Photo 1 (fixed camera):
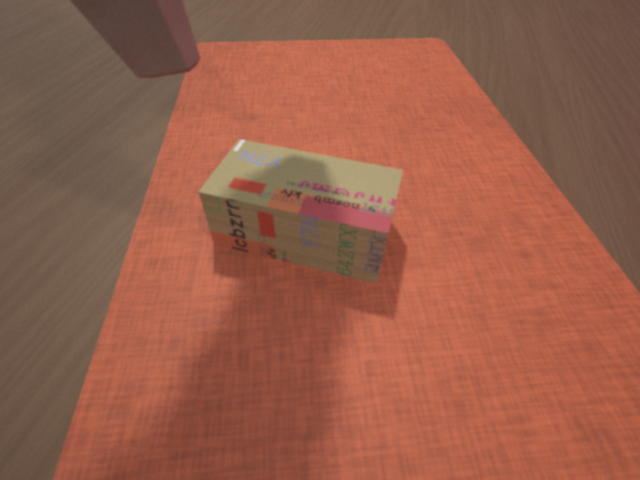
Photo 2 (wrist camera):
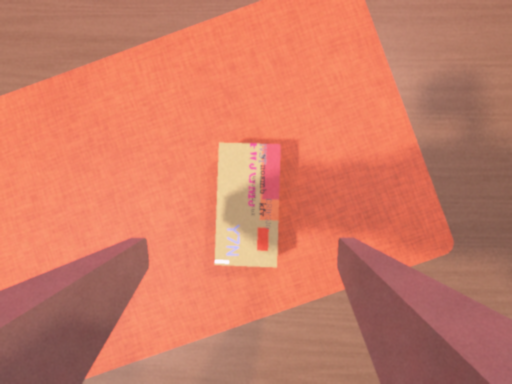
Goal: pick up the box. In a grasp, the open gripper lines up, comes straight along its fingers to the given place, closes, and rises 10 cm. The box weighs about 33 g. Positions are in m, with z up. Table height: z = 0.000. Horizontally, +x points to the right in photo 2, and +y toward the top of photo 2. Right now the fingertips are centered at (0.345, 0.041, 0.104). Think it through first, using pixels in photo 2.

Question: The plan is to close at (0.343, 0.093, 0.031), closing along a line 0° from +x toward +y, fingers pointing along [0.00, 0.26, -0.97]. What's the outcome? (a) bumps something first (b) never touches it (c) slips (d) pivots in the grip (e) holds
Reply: Open fingertips: (186, 160) and (308, 159)
Their height above the table: 0.031 m
Way in: clear.
The fingers overlap it by 0.007 m from their tips.
Width at the pads: 0.042 m
Once gripped, the pads press on it head-on.
Weight: about 33 g
Center of mass: (248, 204)
The pads can hold that.
Answer: e
